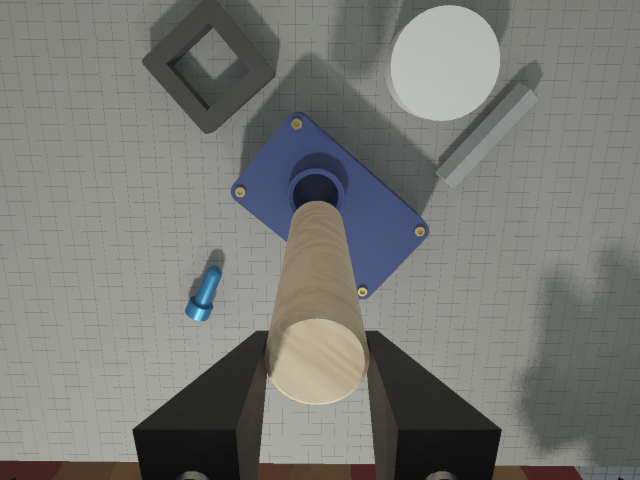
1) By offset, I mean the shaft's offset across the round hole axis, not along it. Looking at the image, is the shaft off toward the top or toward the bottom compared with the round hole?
It's off toward the bottom of the image.

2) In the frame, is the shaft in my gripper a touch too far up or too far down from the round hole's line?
down
